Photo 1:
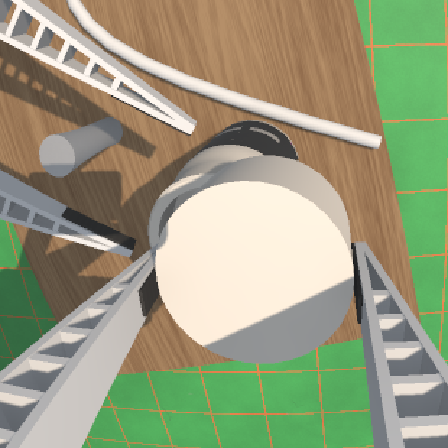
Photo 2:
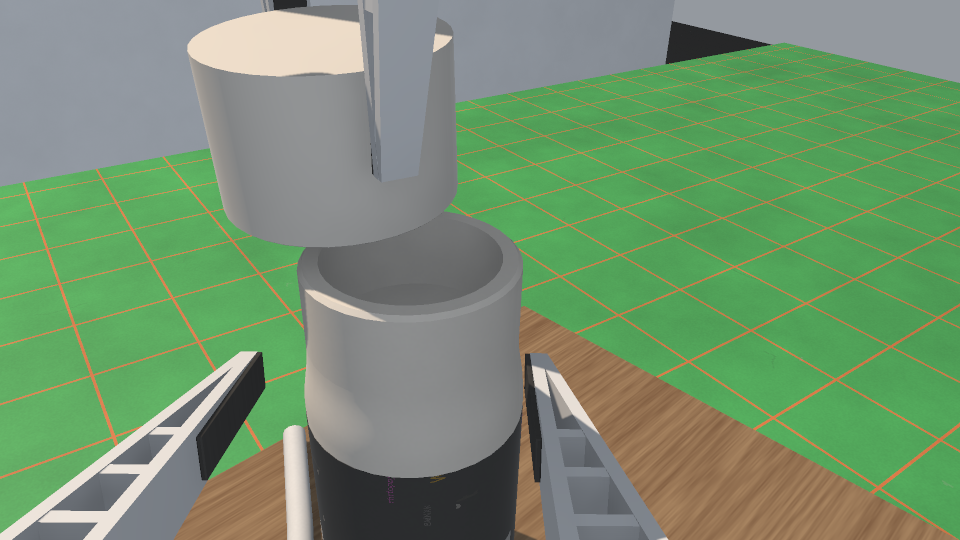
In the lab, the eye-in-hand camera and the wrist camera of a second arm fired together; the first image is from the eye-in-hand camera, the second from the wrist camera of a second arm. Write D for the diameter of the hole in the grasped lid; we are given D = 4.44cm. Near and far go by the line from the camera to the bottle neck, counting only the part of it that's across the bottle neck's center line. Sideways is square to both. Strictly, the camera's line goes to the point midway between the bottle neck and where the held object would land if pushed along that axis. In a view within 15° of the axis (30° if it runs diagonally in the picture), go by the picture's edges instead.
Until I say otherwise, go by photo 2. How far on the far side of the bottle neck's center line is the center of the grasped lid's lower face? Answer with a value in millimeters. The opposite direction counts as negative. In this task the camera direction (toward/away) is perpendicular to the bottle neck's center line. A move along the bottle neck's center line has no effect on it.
15.6

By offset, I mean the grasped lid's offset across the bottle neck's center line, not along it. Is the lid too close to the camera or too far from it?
Too far

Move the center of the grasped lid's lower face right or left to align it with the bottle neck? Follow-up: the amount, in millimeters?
Right, 12.7 mm

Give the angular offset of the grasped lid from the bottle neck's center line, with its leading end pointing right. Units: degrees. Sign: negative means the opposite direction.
2

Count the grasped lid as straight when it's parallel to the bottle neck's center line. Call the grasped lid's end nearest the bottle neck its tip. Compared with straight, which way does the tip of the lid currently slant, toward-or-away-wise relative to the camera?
Away from the camera

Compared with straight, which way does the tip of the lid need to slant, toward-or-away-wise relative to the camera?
Toward the camera

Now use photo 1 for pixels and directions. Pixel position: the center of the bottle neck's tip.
(212, 241)

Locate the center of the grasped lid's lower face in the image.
(269, 234)

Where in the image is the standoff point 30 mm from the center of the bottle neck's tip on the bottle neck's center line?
(187, 287)

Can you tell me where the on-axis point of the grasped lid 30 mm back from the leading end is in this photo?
(252, 278)

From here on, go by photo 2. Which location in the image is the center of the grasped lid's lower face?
(343, 189)

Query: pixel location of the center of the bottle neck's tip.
(411, 255)

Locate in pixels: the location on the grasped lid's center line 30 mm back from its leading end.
(324, 41)

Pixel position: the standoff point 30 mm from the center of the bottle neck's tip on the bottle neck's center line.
(406, 104)

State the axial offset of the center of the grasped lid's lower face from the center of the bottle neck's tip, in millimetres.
7.8 mm

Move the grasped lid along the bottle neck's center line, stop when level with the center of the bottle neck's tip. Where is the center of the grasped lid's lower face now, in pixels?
(345, 223)

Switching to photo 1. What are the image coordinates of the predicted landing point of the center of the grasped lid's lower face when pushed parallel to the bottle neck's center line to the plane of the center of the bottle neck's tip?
(271, 224)
